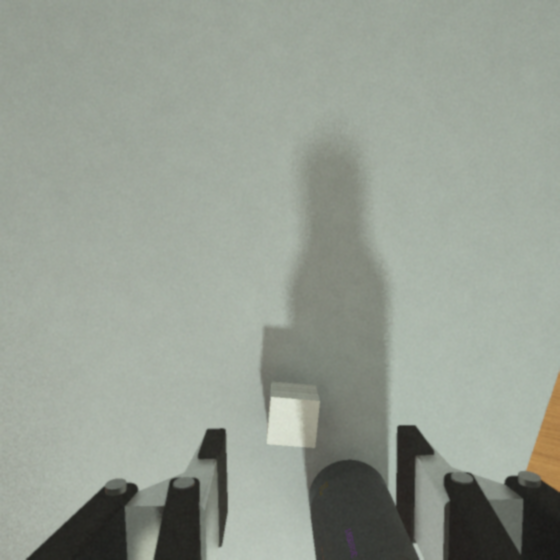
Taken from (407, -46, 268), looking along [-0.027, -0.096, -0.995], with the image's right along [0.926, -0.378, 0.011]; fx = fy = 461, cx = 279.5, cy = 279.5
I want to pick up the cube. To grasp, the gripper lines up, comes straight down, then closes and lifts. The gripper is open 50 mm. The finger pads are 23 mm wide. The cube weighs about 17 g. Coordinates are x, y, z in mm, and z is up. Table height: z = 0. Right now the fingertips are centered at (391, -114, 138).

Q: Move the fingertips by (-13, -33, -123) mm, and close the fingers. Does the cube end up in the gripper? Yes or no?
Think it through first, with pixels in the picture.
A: Open fingertips: (251, 419) and (338, 418)
Their height above the table: 15 mm
Way in: clear.
The fingers overlap it by 12 mm from their tips.
Width at the pads: 28 mm
Once gripped, the pads press on it head-on.
Weight: about 17 g
Center of mass: (292, 413), 4 mm horizontally from the middle of where it's gripped
The pads can hold that.
Answer: Yes

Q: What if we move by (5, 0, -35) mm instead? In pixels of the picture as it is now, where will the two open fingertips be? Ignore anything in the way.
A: (250, 417) and (384, 414)

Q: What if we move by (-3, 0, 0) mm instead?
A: (218, 472) and (386, 469)

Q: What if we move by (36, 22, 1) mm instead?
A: (313, 359) and (487, 356)

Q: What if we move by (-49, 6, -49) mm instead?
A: (122, 438) and (246, 436)
